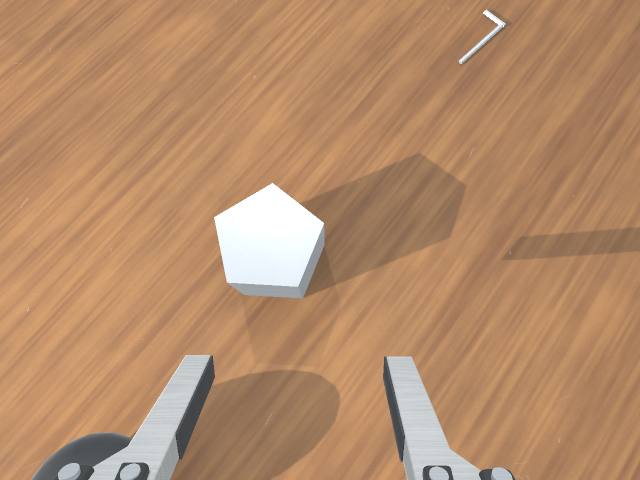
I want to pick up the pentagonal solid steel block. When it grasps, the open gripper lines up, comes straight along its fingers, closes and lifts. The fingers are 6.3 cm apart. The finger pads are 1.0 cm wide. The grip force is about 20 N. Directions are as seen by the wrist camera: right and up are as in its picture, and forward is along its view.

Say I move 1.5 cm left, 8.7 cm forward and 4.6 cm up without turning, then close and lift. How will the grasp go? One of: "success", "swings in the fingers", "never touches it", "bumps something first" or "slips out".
success
